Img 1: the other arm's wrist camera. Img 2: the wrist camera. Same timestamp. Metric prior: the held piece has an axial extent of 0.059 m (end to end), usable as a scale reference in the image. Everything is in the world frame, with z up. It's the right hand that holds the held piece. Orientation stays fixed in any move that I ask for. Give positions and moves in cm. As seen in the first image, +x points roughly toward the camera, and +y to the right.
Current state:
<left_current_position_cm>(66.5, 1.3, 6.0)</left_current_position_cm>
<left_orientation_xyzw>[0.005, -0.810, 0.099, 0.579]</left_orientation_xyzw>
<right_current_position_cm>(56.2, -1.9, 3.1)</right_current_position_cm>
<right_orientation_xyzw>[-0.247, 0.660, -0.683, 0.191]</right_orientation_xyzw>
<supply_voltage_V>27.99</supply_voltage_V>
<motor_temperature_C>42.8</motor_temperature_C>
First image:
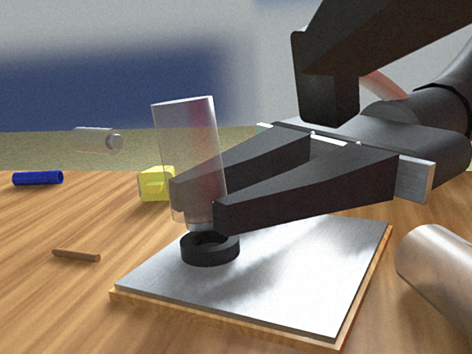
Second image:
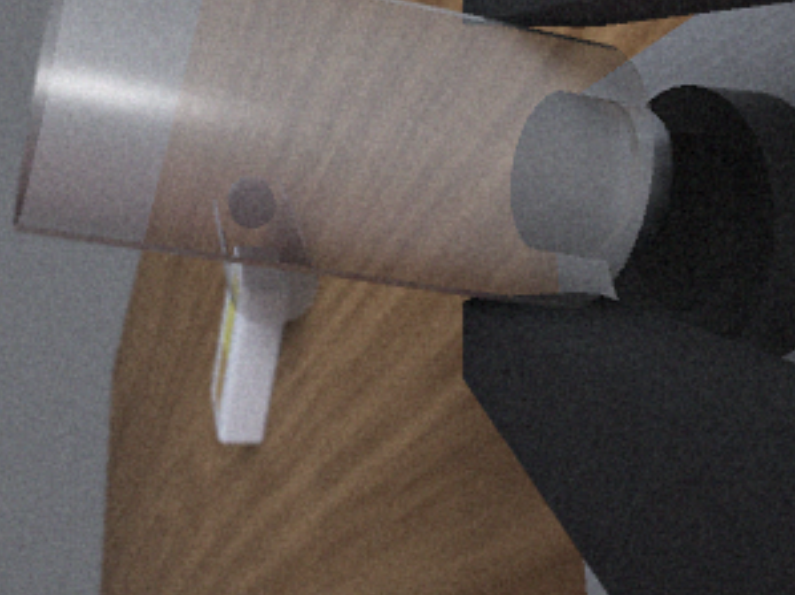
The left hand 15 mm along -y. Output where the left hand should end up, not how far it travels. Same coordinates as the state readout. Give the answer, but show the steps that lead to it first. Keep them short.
Now at (66.5, 1.3, 6.0)
Move by (0.0, -1.5, 0.0)
x: 66.5 + 0.0 = 66.5
y: 1.3 - 1.5 = -0.2
z: 6.0 + 0.0 = 6.0
Answer: (66.5, -0.2, 6.0)
